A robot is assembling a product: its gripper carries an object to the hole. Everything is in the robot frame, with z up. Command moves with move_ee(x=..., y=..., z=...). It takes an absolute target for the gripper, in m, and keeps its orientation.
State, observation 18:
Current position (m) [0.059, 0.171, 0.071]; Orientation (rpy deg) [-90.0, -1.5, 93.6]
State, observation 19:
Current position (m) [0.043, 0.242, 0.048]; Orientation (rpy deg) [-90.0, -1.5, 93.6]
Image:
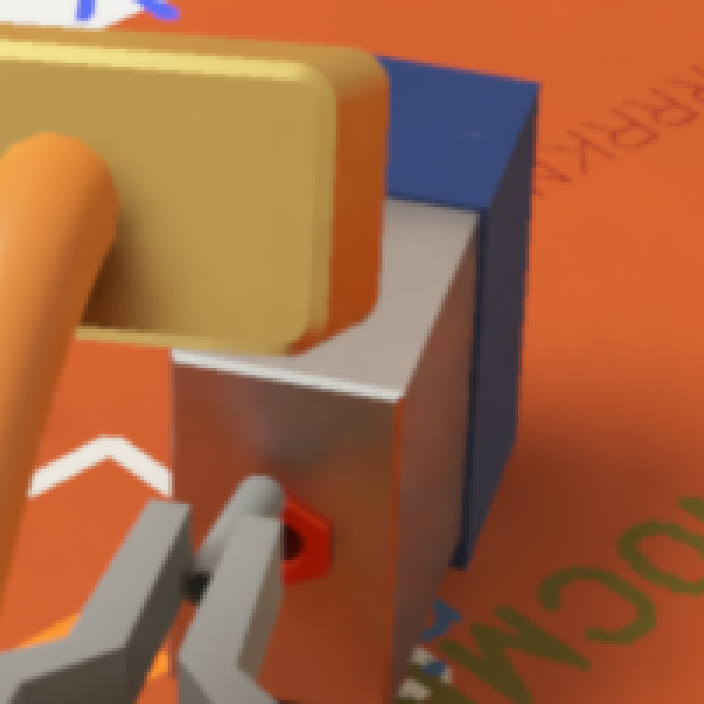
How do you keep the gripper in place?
move_ee(x=0.043, y=0.242, z=0.048)
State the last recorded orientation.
[-90.0, -1.5, 93.6]
